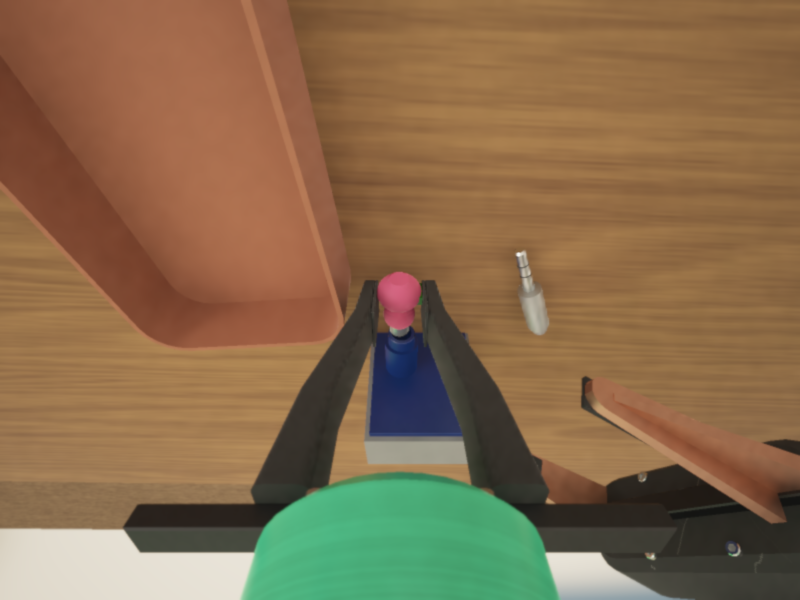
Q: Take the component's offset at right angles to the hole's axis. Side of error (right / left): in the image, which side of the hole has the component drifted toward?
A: Left
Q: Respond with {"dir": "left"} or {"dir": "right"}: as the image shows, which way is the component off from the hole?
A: {"dir": "left"}
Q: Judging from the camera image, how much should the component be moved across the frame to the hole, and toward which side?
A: 1 mm toward the right
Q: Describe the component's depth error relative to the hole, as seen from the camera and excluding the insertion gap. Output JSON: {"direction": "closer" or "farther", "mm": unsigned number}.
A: {"direction": "farther", "mm": 2}
